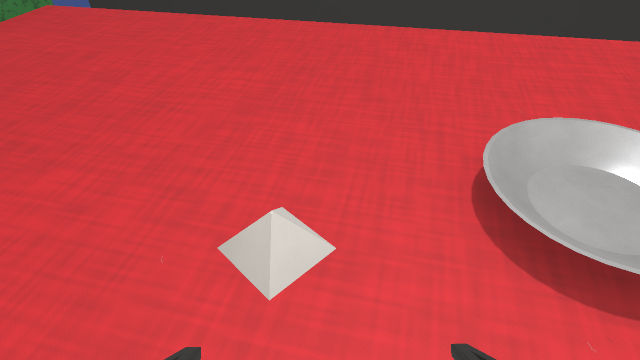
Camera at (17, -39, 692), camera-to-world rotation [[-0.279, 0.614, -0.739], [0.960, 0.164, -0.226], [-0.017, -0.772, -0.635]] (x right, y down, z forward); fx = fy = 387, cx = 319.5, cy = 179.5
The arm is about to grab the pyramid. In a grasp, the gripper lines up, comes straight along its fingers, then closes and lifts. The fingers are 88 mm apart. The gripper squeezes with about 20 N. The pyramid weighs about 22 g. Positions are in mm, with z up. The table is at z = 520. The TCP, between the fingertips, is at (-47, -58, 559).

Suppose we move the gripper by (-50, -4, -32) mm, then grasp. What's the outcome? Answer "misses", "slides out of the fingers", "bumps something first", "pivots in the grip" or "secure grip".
misses
